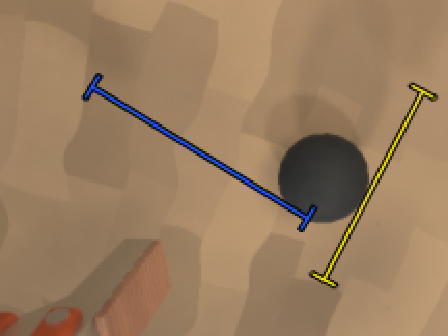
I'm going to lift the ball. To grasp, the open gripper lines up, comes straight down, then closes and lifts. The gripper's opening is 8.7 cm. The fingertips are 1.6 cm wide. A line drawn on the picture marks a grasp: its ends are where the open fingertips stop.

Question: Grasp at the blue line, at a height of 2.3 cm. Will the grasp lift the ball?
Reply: No
